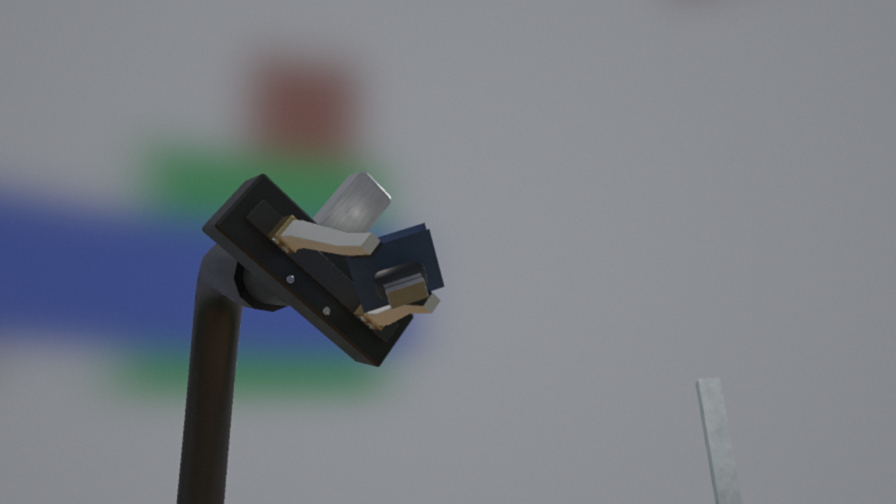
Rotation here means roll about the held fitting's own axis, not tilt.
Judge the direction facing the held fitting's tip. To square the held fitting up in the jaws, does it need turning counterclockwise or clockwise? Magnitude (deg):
27° counterclockwise

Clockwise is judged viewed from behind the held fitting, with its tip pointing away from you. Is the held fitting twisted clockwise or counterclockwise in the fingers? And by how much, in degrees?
27° counterclockwise

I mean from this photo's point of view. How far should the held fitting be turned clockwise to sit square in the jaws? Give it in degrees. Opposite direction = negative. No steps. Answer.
-27
